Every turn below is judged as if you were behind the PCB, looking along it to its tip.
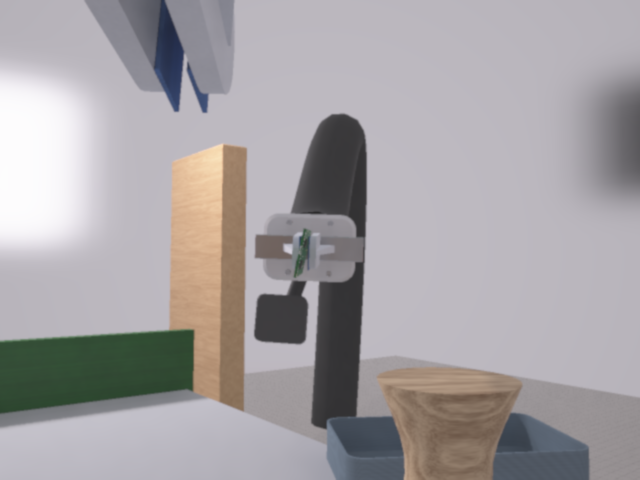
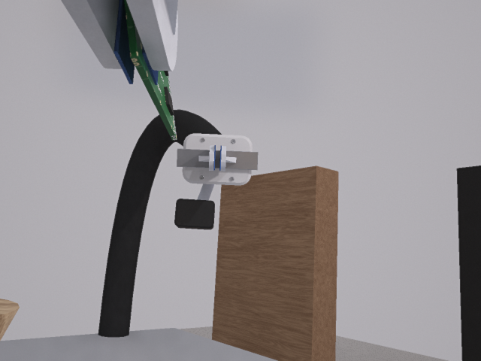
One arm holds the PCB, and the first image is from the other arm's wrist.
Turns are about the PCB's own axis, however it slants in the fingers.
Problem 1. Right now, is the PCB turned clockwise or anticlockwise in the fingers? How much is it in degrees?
10 degrees anticlockwise
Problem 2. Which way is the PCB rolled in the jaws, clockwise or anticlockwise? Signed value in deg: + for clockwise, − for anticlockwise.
-10
